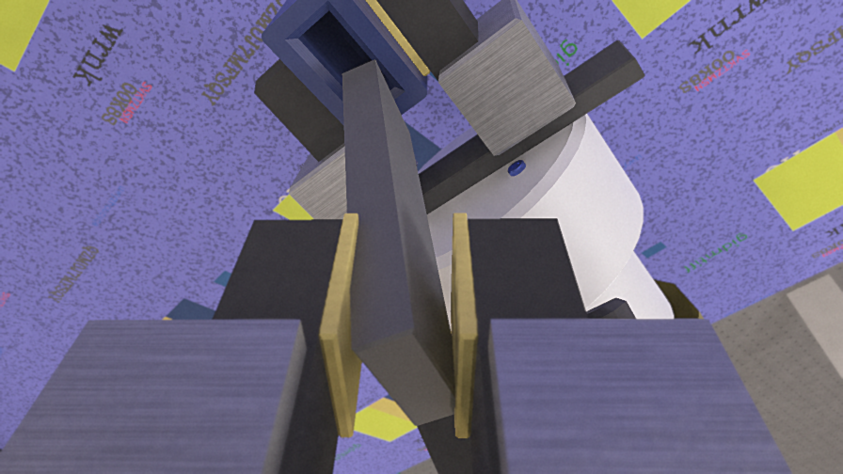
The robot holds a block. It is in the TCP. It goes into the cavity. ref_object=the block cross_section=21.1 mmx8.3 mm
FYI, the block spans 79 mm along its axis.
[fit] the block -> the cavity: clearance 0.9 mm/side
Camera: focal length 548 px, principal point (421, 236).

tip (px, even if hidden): (377, 103)
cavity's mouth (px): (346, 66)
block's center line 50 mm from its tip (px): (395, 240)
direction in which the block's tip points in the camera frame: [-0.12, -0.66, 0.74]
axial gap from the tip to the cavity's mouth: 1.5 mm
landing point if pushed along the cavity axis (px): (377, 101)
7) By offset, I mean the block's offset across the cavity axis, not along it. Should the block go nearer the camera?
Yes
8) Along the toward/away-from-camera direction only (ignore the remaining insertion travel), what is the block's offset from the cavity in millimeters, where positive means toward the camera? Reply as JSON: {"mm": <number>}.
{"mm": -6.4}
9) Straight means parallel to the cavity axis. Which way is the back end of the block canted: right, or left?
It's canted right.
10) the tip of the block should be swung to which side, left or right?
right
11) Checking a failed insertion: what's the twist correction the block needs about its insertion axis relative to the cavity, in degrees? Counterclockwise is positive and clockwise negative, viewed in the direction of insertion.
17°
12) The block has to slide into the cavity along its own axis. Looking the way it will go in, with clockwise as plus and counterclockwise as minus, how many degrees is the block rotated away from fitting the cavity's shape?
+17°
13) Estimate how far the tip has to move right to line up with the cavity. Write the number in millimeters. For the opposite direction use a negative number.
-9.0
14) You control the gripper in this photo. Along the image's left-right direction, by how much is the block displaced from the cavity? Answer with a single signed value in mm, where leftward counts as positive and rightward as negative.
-9.0 mm
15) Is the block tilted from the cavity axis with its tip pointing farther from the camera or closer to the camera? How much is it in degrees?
closer, 1°
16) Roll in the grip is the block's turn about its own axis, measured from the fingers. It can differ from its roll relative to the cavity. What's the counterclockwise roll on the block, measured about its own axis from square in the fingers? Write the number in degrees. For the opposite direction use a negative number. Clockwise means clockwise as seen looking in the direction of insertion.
20
